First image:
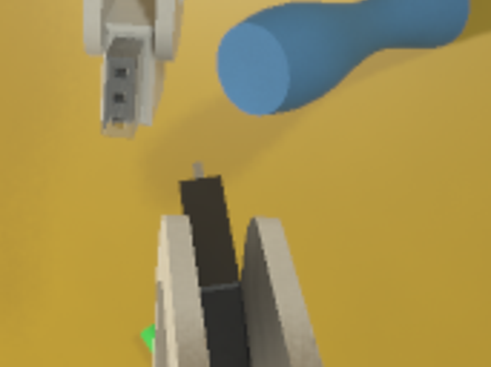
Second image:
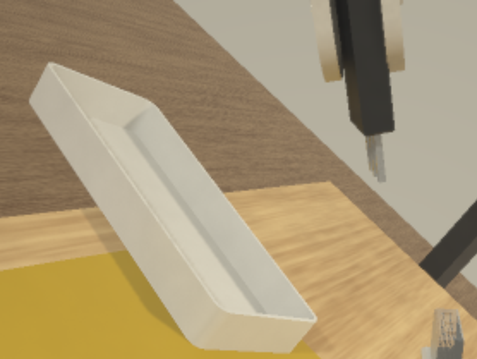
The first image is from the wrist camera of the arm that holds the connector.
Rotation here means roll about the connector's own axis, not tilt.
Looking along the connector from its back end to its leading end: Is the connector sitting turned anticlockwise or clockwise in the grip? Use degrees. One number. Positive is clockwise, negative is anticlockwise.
-11

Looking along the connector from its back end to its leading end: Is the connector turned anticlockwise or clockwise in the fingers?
anticlockwise

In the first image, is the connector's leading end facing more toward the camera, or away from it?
away

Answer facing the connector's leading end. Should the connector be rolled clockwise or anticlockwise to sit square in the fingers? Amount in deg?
anticlockwise, 11°
